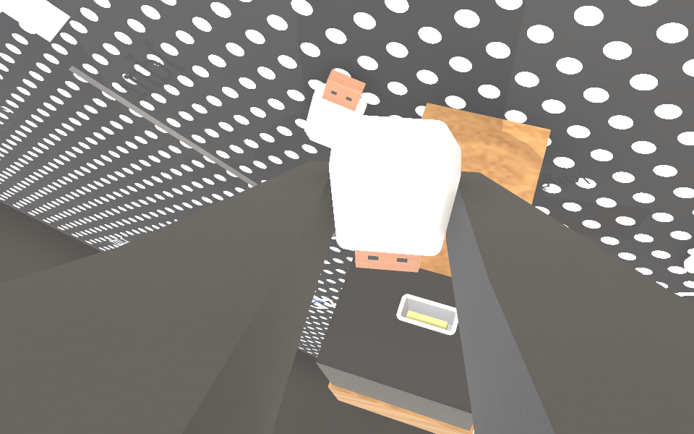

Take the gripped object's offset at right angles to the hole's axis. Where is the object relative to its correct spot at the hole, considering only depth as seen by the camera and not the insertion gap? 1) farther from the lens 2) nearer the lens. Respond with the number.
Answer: 1
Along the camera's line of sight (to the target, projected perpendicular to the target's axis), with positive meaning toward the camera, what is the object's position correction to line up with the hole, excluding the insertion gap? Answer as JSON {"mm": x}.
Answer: {"mm": 2}
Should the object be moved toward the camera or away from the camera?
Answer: toward the camera
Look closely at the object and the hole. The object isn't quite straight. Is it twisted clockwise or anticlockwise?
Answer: anticlockwise
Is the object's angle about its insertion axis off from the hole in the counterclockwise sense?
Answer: Yes.
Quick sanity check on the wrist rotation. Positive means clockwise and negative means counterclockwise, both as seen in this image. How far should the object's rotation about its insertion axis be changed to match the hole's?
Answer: 14°
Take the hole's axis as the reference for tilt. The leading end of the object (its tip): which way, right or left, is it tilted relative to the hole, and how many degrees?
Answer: Left, 5°
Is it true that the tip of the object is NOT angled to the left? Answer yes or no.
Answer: no
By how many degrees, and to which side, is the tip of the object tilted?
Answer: 5° to the left
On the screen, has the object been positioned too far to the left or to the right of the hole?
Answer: It has been positioned too far to the left.
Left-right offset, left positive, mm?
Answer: 8 mm
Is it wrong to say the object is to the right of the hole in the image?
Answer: Yes
